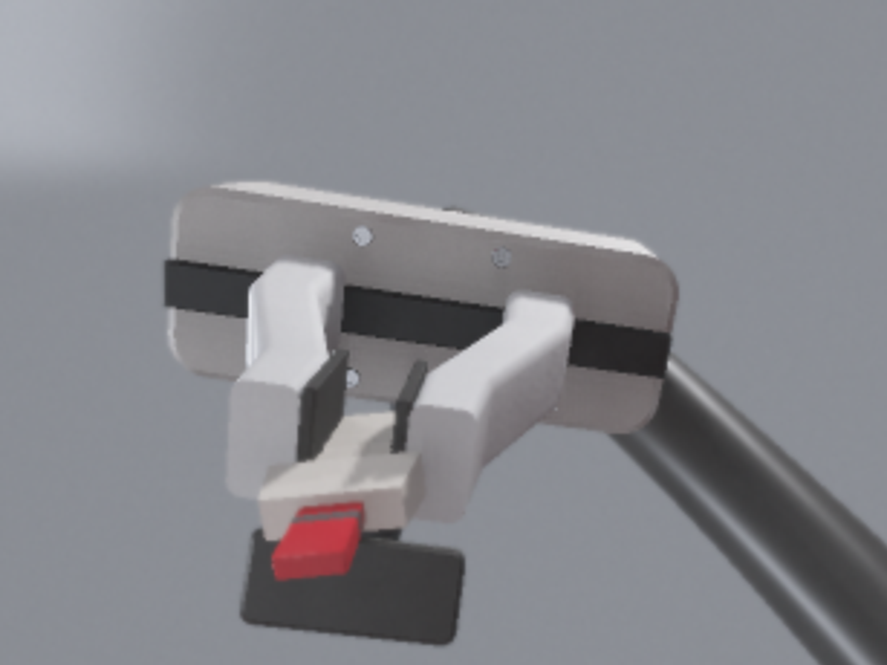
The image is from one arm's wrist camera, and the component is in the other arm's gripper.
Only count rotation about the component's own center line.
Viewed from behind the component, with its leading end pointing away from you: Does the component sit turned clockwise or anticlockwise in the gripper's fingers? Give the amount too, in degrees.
Clockwise, 13.4°
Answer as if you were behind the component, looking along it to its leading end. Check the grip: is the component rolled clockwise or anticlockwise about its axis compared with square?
Clockwise
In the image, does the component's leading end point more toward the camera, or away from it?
Toward
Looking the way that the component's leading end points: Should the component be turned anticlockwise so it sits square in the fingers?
Yes
